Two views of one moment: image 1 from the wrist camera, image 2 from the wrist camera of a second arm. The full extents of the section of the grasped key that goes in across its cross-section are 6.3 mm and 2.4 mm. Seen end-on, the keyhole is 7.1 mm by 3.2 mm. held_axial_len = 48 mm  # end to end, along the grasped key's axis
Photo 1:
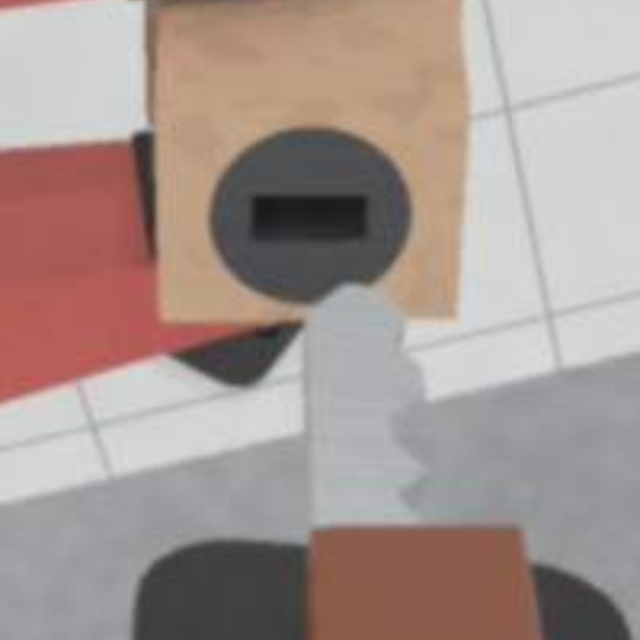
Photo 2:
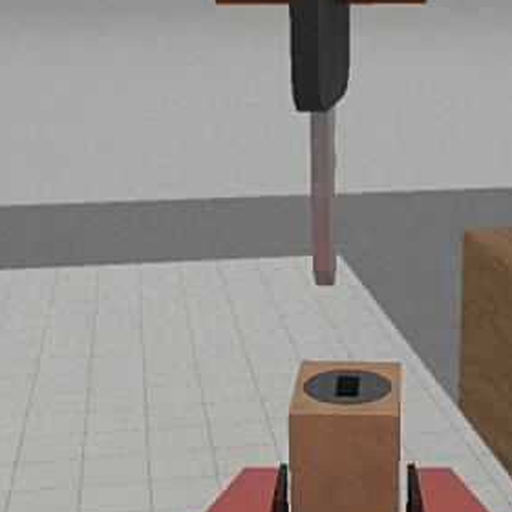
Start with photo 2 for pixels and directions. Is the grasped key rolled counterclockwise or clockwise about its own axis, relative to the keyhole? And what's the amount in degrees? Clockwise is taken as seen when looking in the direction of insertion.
5.7° clockwise

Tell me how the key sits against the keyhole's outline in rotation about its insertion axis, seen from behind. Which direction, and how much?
Clockwise, 5.7 degrees

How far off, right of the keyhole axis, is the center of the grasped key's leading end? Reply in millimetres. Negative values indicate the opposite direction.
-2.8

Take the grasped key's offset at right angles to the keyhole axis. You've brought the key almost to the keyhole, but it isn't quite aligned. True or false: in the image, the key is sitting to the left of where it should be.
True

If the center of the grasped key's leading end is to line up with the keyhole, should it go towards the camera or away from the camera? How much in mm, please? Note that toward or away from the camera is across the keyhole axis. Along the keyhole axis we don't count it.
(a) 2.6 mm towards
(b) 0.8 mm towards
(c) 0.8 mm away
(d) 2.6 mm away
a

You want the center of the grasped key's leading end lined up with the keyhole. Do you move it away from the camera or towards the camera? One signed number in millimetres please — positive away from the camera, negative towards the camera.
-2.6
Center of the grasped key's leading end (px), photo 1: (359, 303)
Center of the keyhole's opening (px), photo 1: (310, 217)
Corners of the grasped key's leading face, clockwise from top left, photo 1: (345, 284), (379, 286), (373, 322), (339, 320)
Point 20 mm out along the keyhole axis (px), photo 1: (316, 410)
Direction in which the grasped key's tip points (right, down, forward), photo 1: [0.03, -0.70, 0.72]
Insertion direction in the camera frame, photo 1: [0.03, -0.70, 0.72]
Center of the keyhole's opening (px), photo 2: (347, 386)
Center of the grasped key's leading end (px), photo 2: (325, 283)
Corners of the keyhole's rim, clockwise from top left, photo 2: (337, 376), (360, 376), (357, 397), (334, 396)
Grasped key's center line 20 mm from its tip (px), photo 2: (323, 136)
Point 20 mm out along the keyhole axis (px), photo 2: (346, 246)
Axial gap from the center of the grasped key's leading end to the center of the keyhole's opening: 14.1 mm
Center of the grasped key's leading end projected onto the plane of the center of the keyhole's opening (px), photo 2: (326, 379)
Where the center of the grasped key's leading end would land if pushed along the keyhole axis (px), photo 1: (351, 173)
